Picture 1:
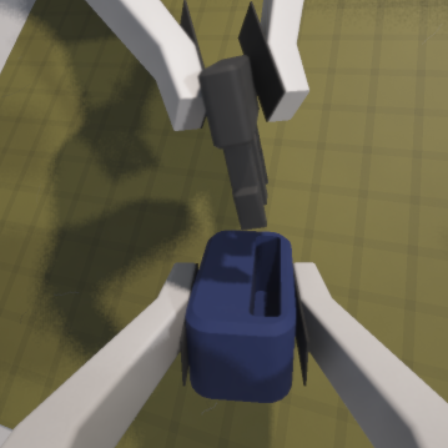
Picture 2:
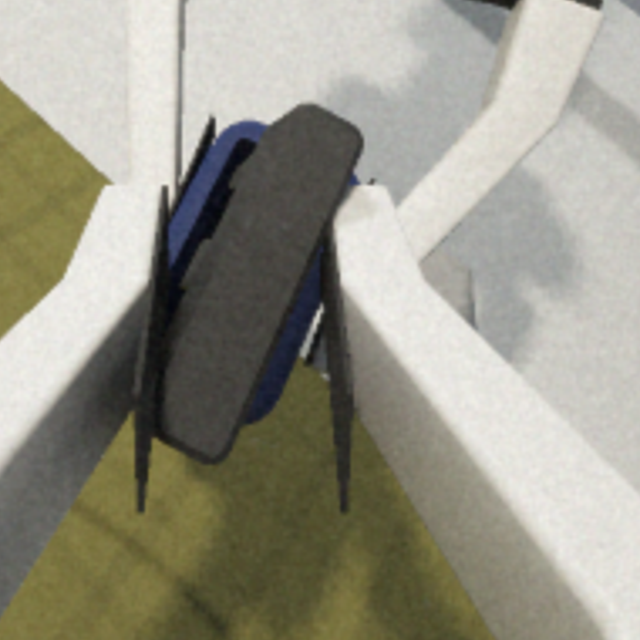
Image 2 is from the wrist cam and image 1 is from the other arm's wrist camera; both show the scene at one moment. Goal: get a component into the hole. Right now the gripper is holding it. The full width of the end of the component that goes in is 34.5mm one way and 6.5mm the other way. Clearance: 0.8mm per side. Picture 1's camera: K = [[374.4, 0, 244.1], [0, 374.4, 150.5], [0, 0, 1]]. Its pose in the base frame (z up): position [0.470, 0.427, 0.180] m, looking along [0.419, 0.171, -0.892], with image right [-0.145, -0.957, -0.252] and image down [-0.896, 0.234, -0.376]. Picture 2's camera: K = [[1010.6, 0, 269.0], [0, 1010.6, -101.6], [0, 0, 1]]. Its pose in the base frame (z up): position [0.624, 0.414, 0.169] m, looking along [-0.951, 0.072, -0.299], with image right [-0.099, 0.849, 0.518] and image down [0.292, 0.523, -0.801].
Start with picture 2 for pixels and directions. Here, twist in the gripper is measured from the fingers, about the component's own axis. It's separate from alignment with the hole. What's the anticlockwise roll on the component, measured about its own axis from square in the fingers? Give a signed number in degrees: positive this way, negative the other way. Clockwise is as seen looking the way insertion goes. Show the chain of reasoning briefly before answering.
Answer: Across its leading end, its midline runs from (158, 381) to (257, 176)
Square in the fingers, that would run from (207, 393) to (212, 164)
So it's rolled about 26° clockwise
Answer: -26
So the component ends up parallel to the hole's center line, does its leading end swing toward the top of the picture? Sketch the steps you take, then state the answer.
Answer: Leading end at (210, 274)
30 mm back along its center line: (247, 272)
If it were straight, that would be at (205, 241)
The difference has a component of 30.1 px toward the bottom of the picture
At about 8.92 px/mm, that's 30.1 / 8.92 = 3.4 mm
Its rear end leans asin(3.4 / 30) = 7° that way, so its leading end points toward the top of the picture
Answer: no
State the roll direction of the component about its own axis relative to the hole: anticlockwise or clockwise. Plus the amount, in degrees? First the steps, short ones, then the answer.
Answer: Across its leading end, its midline runs from (158, 381) to (257, 176)
Matched to the hole, that would run from (157, 380) to (258, 176)
So it's rolled about 1° anticlockwise
Answer: 1° anticlockwise
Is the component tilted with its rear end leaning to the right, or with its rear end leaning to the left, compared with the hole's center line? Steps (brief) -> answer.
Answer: Leading end at (210, 274)
30 mm back along its center line: (247, 272)
If it were straight, that would be at (205, 241)
The difference has a component of 42.4 px to the right
At about 8.49 px/mm, that's 42.4 / 8.49 = 5.0 mm
Its rear end leans asin(5.0 / 30) = 10° that way, so its leading end points to the left
Answer: right
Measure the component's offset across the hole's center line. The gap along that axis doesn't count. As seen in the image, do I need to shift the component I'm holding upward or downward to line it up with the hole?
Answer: upward
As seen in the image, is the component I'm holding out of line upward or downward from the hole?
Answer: downward
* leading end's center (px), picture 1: (256, 202)
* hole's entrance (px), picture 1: (266, 269)
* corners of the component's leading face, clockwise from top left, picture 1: (248, 183), (268, 179), (266, 227), (241, 230)
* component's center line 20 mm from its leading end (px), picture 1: (242, 136)
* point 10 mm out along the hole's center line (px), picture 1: (267, 239)
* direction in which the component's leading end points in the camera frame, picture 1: [0.20, 0.94, 0.28]
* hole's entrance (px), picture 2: (211, 242)
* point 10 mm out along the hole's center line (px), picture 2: (210, 232)
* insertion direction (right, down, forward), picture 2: [-0.03, 0.46, 0.89]
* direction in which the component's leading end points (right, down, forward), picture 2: [-0.20, 0.35, 0.92]
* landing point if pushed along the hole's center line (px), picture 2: (212, 289)
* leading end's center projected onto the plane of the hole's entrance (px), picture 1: (255, 256)
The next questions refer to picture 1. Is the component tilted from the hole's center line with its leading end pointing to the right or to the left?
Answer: right
